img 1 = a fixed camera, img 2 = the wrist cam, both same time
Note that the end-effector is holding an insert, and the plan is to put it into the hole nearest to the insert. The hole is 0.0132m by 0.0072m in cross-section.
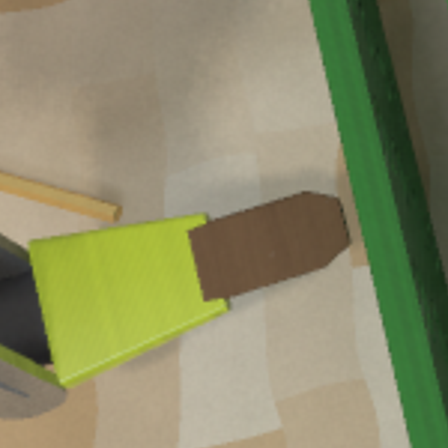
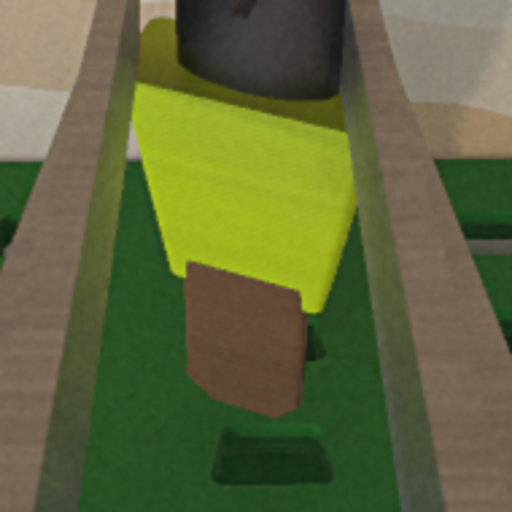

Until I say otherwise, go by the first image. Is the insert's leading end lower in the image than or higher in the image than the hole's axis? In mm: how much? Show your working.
Tip at (345, 221), hole at (368, 188)
Gap along the axis ≈ 5.0 mm
Pushed straight in, it lands at (375, 211)
Its miss has a component of 24.2 px toward the bottom of the picture
Scale that way ≈ 6.32 px/mm
Offset = 24.2 / 6.32 = 3.8 mm
Answer: 3.8 mm lower
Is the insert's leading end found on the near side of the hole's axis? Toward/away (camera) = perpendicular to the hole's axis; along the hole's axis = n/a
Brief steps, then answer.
The first image: tip at (345, 221), hole at (368, 188)
The second image: tip at (250, 392), hole at (272, 453)
Let g be the gap along the axis, d the offset away from the first image's camera, and s the offset downward in the first image
s ≈ 3.8 mm
In the first image it looks 4.8 mm out along the axis: 1.0 g - 0.08 d = 4.8
In the second image it looks 6.0 mm out along the axis: 0.54 g + 0.78 d + 0.32 s = 6.0
Solving: g = 5.0 mm, d = 2.7 mm
Answer: no
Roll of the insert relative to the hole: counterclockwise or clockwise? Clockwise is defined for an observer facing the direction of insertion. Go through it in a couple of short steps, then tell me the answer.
Across its tip, its midline runs from (339, 198) to (351, 245)
Matched to the hole, that would run from (340, 200) to (349, 243)
So it's rolled about 19° clockwise
Answer: clockwise
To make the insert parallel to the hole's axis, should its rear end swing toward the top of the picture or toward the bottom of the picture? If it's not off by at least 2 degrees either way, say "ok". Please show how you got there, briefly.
Tip at (345, 221)
50 mm back along its center line: (24, 322)
If it were straight, that would be at (24, 324)
The difference has a component of 2.3 px toward the top of the picture
At about 6.51 px/mm, that's 2.3 / 6.51 = 0.4 mm
Its rear end leans asin(0.4 / 50) = 0° that way
Answer: ok
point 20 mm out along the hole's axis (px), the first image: (242, 228)
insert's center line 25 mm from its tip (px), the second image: (253, 237)
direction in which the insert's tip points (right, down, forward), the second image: [0.00, 0.81, 0.59]
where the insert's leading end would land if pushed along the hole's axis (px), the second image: (250, 420)
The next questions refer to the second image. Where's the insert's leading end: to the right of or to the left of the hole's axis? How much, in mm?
2.4 mm left
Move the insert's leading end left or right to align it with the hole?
right
